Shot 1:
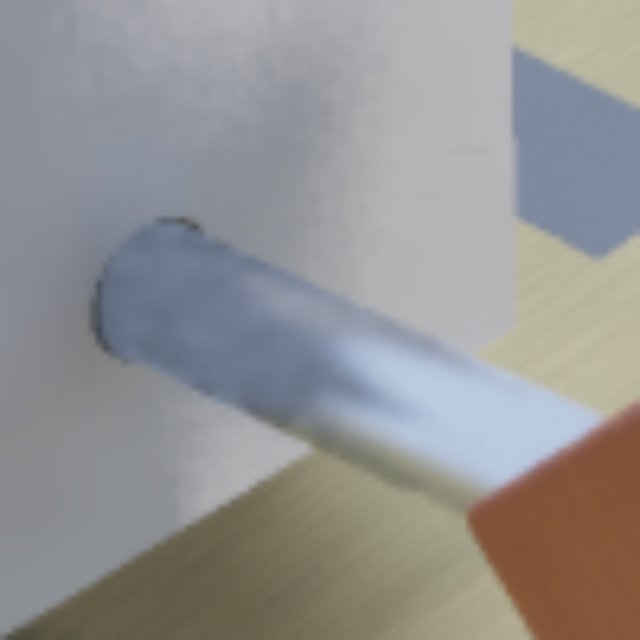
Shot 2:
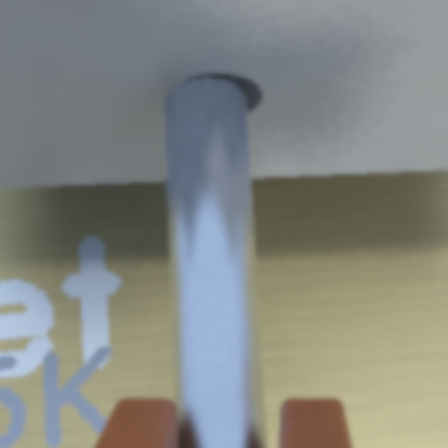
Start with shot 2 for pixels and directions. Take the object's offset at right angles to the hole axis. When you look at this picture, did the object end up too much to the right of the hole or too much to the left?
left
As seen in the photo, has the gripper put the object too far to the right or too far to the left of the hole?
It has put it too far to the left.
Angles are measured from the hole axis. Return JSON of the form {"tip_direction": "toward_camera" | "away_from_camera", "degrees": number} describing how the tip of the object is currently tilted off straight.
{"tip_direction": "away_from_camera", "degrees": 6.9}
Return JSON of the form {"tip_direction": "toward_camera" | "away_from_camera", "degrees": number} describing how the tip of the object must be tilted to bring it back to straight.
{"tip_direction": "toward_camera", "degrees": 6.9}
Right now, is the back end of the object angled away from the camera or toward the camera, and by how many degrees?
Toward the camera, 6.9 degrees
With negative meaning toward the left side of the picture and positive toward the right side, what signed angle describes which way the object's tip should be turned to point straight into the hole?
+1.6°
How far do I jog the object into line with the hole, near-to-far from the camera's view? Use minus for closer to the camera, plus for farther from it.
+1.5 mm
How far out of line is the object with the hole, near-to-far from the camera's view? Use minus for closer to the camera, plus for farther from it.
-1.5 mm
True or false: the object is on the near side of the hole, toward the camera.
True
